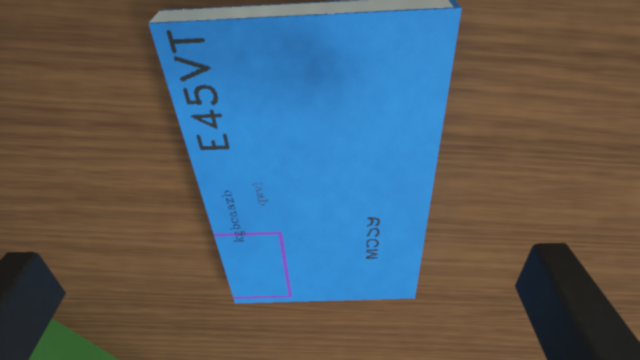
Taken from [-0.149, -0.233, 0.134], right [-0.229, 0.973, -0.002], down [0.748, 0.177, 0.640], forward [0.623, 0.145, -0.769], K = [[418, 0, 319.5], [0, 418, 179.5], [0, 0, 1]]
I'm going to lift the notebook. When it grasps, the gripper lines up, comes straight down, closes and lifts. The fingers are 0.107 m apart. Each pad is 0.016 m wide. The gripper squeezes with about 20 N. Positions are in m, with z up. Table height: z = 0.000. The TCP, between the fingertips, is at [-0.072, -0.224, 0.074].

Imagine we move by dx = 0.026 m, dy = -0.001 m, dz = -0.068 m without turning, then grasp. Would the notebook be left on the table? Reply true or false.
true

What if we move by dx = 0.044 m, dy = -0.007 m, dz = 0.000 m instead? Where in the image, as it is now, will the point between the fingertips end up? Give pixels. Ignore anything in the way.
[234, 359]

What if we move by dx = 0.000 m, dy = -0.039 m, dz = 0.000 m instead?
[104, 244]

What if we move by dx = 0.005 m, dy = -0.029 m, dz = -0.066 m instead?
[213, 114]

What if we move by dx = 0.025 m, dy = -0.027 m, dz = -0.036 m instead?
[197, 215]

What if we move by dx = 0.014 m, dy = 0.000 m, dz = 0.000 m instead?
[275, 305]

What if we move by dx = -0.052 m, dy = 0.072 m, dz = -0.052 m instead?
[594, 36]
